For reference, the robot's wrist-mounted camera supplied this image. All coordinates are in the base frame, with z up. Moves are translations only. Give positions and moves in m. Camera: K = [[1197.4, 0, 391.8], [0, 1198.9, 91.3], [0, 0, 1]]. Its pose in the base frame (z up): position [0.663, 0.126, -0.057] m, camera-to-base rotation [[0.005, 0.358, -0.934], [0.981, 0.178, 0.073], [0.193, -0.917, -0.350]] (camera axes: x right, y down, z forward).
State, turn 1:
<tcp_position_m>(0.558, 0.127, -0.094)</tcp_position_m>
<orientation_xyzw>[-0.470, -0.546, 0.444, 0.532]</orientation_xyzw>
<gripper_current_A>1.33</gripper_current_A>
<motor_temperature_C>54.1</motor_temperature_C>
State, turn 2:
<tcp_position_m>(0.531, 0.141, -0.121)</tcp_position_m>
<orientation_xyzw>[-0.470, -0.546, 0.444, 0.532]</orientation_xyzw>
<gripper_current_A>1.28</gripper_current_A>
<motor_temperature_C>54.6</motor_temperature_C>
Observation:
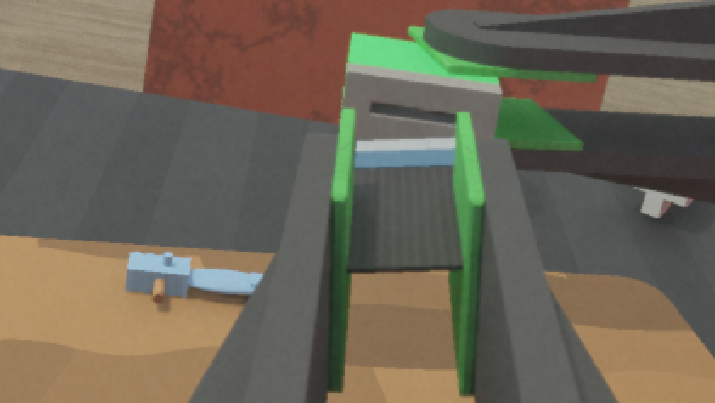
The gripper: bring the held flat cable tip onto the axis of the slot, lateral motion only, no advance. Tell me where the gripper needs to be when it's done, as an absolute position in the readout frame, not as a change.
(0.531, 0.144, -0.125)

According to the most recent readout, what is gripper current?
1.28 A

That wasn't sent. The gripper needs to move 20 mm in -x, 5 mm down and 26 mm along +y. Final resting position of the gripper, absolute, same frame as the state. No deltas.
(0.511, 0.167, -0.126)

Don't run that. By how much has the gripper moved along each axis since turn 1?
(-0.027, 0.014, -0.027)
